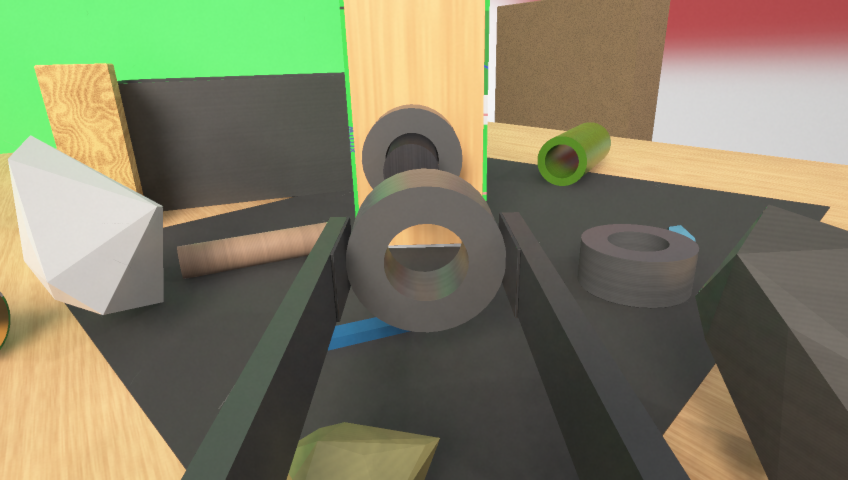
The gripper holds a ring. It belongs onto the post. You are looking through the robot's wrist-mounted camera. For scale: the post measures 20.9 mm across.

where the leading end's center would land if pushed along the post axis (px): (423, 198)
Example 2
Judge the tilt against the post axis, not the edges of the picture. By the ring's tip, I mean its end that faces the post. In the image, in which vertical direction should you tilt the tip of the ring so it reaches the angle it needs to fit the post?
Down
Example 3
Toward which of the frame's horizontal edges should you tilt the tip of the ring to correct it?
Toward the bottom edge
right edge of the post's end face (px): (439, 172)
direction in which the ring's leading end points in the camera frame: [-0.03, -0.38, 0.92]
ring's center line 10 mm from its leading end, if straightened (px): (424, 250)
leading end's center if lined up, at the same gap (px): (408, 204)
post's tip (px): (411, 172)
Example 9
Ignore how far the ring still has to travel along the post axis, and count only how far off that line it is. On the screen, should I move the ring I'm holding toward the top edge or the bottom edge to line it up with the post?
top
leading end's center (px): (424, 237)
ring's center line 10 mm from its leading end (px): (425, 251)
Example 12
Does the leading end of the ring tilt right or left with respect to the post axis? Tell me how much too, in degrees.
1 degree left
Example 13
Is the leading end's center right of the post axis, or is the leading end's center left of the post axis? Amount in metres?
0.0046 m right
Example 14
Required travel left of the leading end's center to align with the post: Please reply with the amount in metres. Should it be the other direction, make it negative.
0.0046
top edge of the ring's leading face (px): (424, 168)
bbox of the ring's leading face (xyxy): [353, 168, 494, 299]
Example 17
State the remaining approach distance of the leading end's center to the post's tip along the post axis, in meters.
Hard to tell from nearly end-on: about 0.0330 to 0.0530 m. A side view would settle it.
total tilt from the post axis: 2 degrees
